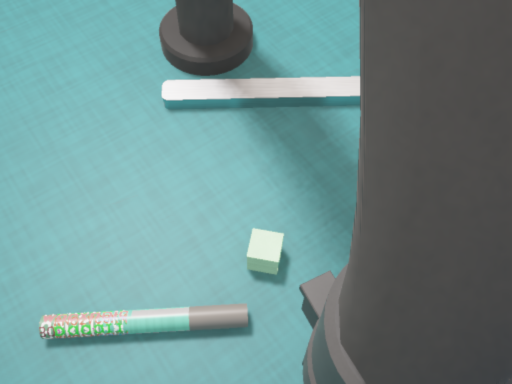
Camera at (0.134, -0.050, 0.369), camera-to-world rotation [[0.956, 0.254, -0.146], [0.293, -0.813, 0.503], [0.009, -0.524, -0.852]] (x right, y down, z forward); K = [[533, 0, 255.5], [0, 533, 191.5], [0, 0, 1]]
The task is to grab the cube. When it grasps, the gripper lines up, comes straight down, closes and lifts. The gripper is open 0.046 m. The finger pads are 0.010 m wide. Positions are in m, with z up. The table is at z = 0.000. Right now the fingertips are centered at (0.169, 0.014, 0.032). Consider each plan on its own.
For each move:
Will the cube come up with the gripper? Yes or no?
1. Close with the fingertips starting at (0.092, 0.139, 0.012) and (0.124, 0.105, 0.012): No
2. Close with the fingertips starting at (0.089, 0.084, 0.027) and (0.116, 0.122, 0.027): No
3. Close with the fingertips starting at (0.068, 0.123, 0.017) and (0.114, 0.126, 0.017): Yes
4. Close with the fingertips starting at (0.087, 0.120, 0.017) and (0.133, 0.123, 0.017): No
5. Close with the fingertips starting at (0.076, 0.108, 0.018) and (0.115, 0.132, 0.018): Yes
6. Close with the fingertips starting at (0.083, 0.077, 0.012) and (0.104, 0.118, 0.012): No
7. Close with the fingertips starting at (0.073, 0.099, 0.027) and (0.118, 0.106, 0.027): No
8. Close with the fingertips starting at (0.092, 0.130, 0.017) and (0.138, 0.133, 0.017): No
